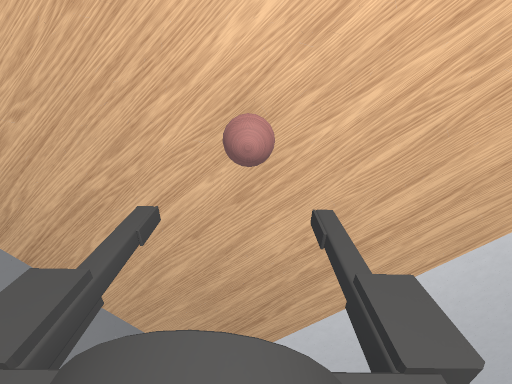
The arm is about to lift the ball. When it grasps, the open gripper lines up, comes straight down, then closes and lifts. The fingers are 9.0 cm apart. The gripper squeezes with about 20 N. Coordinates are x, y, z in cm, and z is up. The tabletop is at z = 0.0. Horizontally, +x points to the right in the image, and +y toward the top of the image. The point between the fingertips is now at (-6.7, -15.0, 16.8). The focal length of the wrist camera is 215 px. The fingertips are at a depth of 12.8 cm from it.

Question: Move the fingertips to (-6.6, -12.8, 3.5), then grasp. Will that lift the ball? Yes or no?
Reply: Yes

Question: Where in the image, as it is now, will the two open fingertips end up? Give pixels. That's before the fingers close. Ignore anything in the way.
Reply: (205, 131) and (286, 133)

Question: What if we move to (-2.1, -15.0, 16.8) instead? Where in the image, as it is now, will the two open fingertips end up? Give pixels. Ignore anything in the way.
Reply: (238, 213) and (388, 216)

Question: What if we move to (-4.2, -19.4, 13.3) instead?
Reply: (217, 236) and (325, 238)

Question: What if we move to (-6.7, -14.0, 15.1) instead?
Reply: (167, 185) and (306, 188)

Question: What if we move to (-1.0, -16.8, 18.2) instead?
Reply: (257, 253) and (412, 256)
